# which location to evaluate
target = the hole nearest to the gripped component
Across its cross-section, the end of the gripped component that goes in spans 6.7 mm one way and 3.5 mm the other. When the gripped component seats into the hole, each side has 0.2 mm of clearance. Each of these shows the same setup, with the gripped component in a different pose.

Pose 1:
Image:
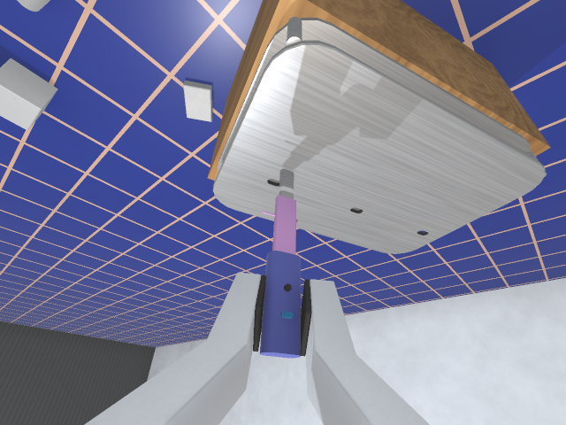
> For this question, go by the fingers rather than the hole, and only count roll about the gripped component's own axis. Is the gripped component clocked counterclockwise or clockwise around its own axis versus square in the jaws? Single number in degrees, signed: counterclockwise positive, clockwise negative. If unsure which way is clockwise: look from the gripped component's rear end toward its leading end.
-22

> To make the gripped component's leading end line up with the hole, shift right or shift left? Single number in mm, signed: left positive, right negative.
6

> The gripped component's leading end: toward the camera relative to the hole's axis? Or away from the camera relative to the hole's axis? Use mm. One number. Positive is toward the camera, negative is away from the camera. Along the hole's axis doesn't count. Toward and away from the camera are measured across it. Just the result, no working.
11

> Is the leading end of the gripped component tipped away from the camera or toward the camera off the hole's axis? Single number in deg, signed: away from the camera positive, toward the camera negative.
0

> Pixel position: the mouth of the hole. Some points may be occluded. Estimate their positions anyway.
(274, 182)

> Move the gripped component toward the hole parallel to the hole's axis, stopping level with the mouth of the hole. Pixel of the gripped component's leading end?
(287, 167)

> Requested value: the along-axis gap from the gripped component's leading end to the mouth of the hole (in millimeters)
3

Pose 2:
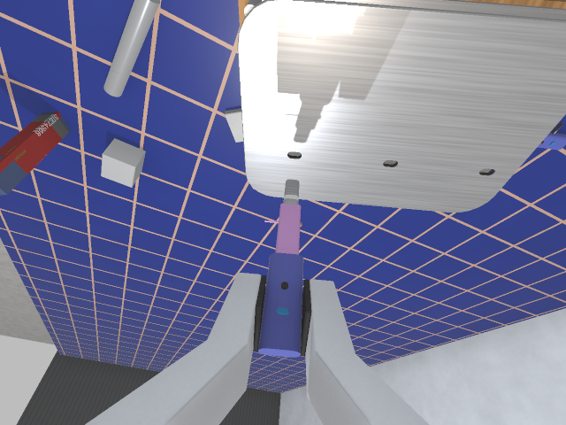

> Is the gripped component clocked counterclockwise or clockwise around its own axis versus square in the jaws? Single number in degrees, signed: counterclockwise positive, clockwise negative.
0

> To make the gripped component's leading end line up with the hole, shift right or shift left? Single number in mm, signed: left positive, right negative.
0

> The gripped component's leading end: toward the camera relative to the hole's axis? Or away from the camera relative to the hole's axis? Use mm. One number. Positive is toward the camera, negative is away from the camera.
0

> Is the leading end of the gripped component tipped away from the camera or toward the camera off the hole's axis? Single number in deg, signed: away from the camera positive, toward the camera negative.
0

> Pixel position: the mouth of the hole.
(294, 155)

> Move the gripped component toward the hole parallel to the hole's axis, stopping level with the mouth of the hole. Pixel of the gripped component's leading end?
(294, 155)

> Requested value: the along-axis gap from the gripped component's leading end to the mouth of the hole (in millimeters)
21

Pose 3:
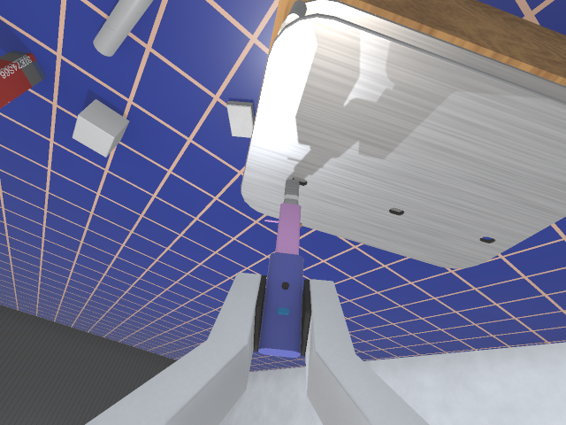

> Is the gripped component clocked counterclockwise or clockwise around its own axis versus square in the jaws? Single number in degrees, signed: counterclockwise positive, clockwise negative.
-3

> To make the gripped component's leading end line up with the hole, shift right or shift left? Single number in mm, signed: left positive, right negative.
-3

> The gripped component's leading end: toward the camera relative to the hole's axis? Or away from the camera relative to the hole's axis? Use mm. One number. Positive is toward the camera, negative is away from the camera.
-1

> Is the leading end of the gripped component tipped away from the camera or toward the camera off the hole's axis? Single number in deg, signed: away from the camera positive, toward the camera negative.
2

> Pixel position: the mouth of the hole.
(299, 181)

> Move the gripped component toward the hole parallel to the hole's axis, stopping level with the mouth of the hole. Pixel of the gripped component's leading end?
(292, 181)

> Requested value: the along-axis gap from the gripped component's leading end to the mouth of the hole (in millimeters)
0

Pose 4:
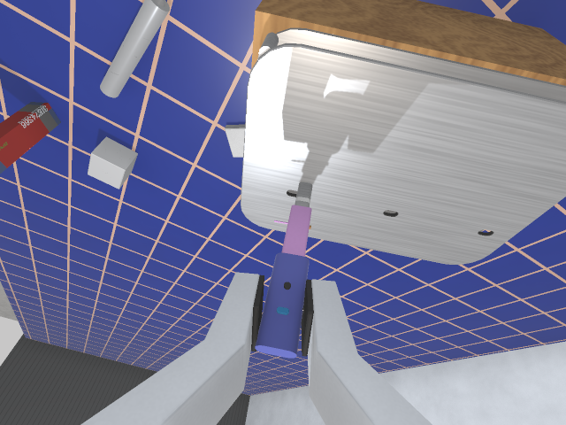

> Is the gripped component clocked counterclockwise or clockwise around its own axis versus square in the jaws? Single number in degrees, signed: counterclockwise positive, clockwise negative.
0

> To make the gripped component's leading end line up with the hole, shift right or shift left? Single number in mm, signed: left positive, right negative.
5

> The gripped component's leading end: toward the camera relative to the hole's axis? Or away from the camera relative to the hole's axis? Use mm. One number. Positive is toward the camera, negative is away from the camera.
8

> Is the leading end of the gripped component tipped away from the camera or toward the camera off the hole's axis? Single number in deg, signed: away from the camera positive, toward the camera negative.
1

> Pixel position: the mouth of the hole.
(293, 193)

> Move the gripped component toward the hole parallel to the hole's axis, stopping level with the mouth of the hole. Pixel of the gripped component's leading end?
(305, 183)

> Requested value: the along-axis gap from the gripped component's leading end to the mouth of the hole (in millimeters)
1

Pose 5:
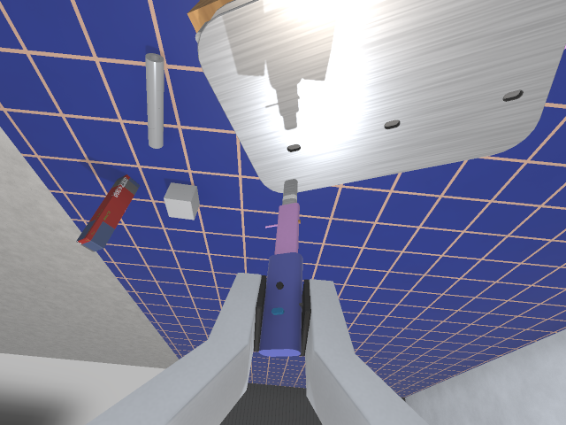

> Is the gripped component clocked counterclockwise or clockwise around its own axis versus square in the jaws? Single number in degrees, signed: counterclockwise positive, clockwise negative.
22

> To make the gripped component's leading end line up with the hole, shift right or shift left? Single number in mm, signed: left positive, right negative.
0

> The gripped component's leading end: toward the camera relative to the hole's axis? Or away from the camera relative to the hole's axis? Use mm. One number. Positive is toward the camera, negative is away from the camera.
0

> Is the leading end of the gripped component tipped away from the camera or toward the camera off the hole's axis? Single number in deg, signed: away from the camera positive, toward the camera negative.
0

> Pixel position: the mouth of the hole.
(293, 148)

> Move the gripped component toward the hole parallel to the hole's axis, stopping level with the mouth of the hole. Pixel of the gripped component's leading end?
(293, 148)

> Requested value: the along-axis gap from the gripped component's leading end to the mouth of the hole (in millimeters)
27

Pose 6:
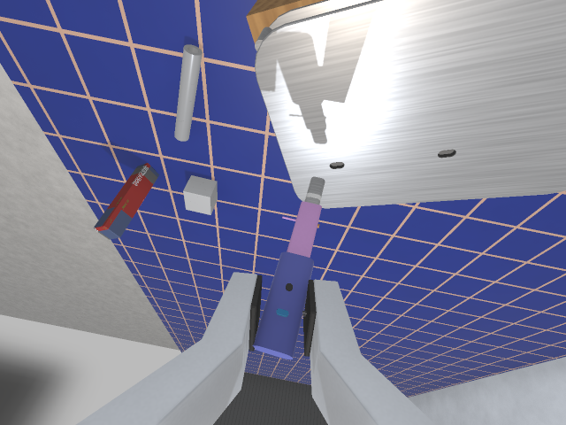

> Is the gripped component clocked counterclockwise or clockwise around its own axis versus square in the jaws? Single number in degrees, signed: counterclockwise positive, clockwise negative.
0

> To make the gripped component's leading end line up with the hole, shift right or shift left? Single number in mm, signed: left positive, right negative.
-9

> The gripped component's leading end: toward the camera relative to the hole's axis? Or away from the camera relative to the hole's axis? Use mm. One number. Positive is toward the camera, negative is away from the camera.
6

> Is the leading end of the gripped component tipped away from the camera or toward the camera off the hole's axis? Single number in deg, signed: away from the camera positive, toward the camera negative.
-2

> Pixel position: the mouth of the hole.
(337, 165)

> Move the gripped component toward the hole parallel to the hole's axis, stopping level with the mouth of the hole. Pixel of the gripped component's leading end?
(320, 155)

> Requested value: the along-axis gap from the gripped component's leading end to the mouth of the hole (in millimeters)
18

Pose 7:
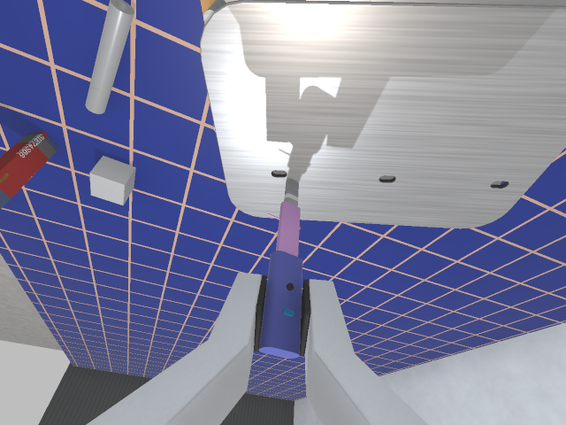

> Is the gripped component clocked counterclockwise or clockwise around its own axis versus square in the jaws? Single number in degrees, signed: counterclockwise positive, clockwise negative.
-27

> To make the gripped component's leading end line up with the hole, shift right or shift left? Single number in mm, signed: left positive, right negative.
7

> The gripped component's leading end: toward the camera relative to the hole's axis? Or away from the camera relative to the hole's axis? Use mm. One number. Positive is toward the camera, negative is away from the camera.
-3

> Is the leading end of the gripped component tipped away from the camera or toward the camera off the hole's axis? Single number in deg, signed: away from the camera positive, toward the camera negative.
0

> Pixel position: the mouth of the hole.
(279, 173)

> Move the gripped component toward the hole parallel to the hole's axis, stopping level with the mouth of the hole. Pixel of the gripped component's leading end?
(292, 180)

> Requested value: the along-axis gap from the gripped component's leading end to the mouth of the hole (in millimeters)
1
